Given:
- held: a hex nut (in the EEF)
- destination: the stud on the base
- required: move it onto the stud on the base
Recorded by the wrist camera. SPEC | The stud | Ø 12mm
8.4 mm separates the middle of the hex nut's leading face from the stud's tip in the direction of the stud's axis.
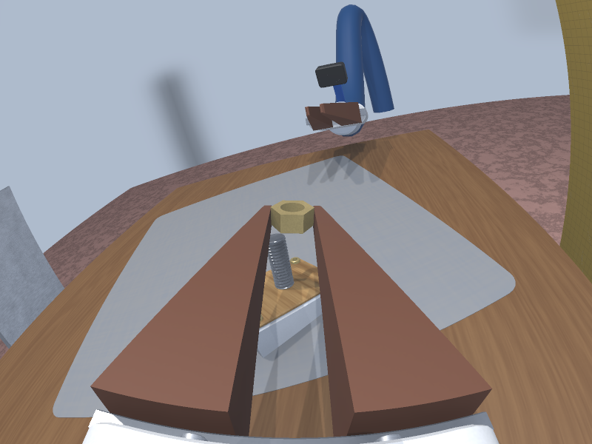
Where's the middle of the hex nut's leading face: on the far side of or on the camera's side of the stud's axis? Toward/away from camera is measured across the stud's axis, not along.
Camera's side
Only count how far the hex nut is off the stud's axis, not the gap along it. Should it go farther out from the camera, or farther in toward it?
Farther out from the camera, 8.6 mm.
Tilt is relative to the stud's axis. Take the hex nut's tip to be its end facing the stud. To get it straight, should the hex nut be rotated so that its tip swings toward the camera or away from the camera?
Toward the camera
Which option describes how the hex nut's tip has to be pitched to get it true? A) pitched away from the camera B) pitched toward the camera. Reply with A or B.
B
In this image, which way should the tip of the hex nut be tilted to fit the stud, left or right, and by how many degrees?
Right, 10 degrees
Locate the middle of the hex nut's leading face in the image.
(292, 225)
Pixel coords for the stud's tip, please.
(274, 237)
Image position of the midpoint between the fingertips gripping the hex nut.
(292, 213)
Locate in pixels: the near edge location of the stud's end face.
(275, 241)
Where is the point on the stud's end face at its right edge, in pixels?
(284, 235)
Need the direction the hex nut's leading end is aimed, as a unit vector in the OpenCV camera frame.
[-0.01, 0.91, 0.42]
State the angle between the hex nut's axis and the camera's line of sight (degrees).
65°
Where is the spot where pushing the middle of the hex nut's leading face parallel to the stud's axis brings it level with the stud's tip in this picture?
(294, 239)
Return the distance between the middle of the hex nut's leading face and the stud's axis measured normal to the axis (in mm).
13.7 mm
